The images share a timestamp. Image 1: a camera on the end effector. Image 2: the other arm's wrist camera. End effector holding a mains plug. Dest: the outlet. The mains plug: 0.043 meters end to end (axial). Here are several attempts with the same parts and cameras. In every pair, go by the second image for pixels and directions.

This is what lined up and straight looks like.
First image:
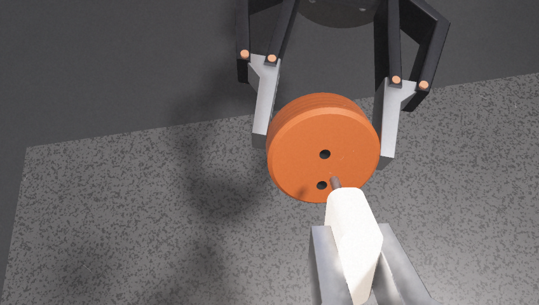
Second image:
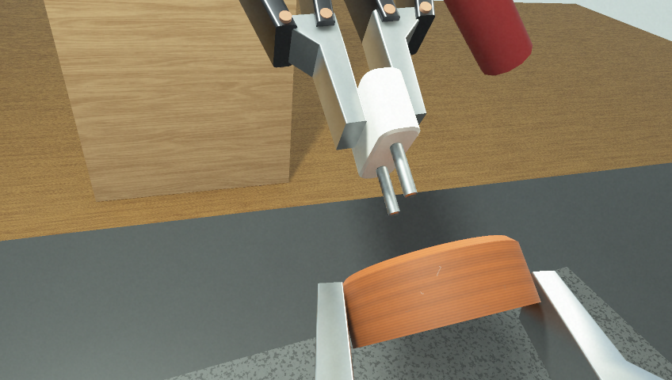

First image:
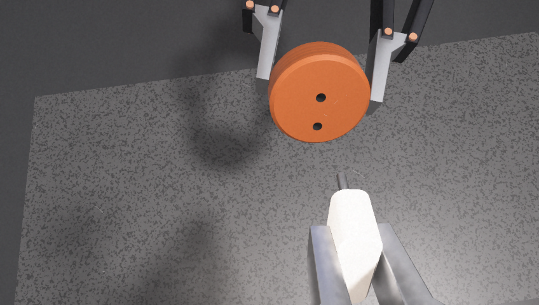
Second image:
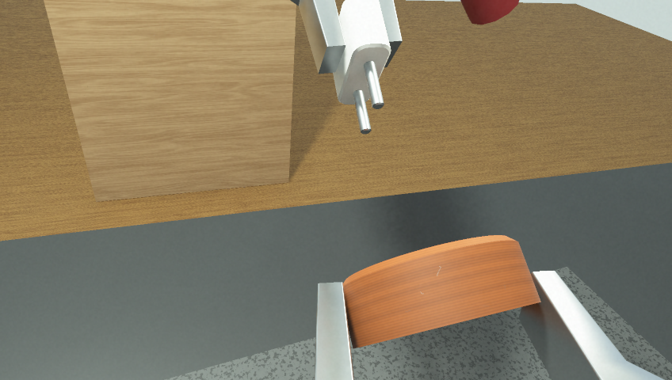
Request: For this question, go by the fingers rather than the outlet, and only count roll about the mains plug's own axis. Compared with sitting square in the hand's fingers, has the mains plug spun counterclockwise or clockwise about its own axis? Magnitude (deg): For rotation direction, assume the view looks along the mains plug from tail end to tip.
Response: 0°
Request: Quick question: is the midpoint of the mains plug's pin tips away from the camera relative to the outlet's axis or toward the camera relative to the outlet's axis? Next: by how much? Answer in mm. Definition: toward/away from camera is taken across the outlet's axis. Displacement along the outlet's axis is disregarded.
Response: 5 mm away
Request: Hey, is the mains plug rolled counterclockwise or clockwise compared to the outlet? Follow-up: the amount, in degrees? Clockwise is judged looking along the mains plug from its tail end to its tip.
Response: 1° counterclockwise
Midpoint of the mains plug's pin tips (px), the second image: [372, 120]
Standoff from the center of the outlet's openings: 58 mm

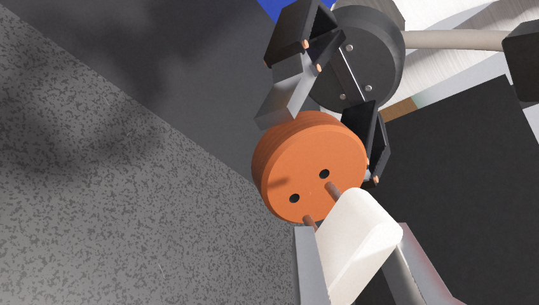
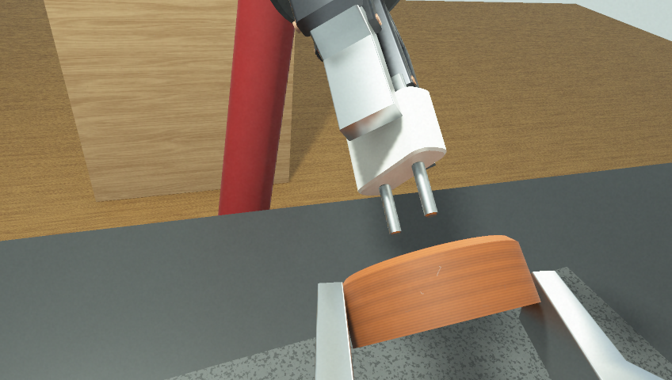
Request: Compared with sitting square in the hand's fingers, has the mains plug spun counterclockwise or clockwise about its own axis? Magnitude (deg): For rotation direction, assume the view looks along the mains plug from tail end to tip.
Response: 31° clockwise
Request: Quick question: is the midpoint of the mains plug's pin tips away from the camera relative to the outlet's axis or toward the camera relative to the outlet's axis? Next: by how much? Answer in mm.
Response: 2 mm away
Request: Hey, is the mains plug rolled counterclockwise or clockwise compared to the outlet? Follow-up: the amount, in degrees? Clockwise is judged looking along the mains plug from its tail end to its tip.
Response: 22° counterclockwise
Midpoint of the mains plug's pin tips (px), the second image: [412, 225]
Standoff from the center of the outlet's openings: 14 mm

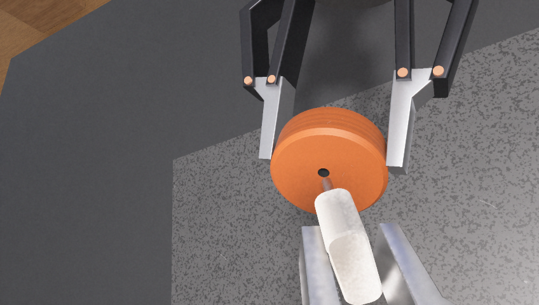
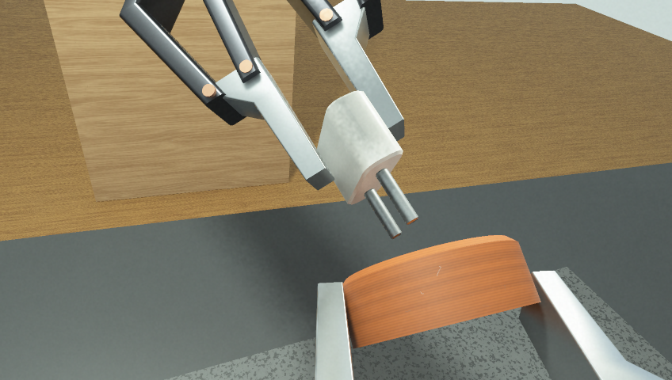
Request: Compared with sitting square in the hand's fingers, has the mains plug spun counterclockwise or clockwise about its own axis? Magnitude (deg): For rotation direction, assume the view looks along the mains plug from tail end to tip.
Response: 19° counterclockwise
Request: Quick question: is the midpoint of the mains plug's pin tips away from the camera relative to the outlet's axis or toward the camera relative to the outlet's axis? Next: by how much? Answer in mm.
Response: 6 mm toward
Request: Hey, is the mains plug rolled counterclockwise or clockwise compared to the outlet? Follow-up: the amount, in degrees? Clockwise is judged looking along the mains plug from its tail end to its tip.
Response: 3° clockwise
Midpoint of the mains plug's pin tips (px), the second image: [404, 229]
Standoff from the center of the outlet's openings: 12 mm
